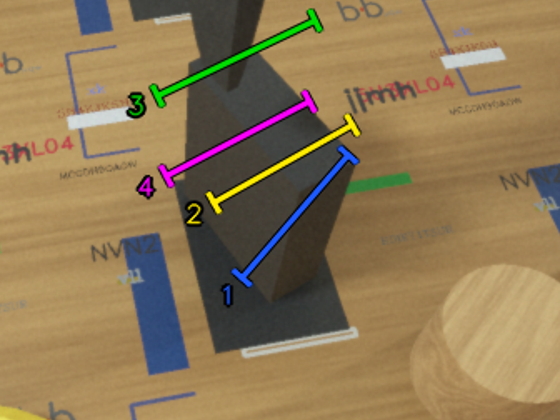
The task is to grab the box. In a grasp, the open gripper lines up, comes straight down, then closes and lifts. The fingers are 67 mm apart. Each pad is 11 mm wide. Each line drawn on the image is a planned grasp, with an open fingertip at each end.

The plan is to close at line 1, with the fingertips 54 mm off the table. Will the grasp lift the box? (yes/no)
yes
